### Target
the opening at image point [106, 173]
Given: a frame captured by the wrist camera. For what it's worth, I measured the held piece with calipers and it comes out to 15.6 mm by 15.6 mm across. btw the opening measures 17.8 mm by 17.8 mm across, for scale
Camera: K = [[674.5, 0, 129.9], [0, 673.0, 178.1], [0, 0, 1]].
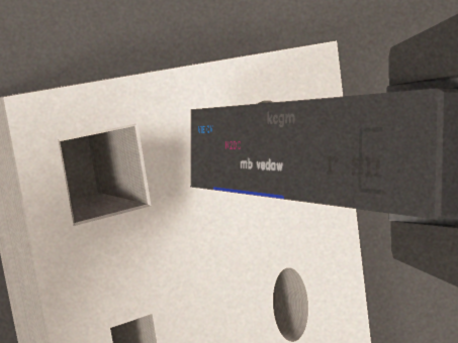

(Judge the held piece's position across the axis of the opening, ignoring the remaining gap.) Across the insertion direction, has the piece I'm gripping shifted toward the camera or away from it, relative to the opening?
It has shifted away from the camera.
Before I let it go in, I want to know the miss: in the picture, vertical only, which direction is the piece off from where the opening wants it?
Up
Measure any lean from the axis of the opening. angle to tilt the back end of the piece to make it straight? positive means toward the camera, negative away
-2°
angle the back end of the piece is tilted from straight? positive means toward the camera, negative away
+2°
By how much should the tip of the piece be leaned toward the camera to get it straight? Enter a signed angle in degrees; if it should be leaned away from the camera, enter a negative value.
2°
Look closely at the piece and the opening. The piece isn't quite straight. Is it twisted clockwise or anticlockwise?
clockwise
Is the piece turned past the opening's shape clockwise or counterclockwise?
clockwise
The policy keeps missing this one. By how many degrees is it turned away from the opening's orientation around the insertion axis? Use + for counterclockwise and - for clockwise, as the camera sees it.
-11°
